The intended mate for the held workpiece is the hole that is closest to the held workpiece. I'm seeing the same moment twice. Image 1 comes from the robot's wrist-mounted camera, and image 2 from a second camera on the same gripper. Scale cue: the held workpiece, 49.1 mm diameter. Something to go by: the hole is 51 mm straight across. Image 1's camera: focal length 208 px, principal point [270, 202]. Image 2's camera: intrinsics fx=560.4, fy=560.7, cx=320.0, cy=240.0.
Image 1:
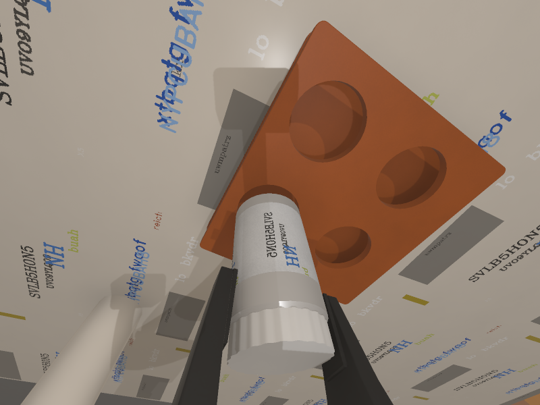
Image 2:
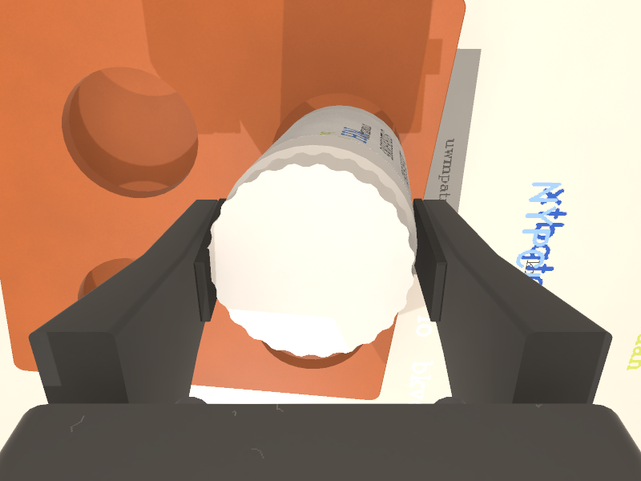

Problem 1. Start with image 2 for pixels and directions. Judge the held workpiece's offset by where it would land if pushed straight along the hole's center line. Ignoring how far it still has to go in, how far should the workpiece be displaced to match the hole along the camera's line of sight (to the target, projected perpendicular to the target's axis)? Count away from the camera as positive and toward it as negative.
-2 mm
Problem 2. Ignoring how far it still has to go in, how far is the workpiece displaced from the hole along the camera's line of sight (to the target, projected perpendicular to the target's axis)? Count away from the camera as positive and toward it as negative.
+2 mm
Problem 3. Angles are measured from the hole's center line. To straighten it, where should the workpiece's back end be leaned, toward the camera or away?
It should be leaned away from the camera.
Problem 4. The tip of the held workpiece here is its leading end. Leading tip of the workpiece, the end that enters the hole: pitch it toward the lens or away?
Toward the lens
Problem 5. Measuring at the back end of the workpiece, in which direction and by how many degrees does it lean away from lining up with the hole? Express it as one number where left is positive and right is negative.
+6°
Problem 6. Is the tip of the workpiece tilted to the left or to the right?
The tip is tilted to the right.
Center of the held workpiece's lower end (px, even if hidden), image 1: [267, 217]
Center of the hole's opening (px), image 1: [268, 212]
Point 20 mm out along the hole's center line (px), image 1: [268, 227]
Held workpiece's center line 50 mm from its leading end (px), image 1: [273, 274]
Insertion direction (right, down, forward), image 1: [-0.01, -0.49, 0.87]
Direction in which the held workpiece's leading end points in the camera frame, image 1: [-0.07, -0.62, 0.78]
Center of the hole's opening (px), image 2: [336, 159]
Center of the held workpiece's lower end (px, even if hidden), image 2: [340, 171]
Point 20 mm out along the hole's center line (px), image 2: [338, 177]
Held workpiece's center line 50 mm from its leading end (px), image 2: [327, 211]
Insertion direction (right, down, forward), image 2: [-0.01, -0.46, 0.89]
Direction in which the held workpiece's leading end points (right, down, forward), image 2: [0.11, -0.35, 0.93]
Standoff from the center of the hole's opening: 9 mm
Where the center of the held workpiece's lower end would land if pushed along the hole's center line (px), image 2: [339, 163]
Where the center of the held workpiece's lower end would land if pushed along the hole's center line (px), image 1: [267, 211]
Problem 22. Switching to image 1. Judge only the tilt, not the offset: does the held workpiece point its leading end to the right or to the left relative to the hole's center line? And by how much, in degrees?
Left, 4°
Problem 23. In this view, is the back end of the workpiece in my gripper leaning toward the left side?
No
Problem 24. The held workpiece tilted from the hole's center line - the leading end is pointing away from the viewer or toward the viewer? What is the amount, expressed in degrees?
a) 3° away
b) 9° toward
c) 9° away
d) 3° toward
b
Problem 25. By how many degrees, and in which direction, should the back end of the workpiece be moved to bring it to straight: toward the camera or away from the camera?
9°, toward the camera
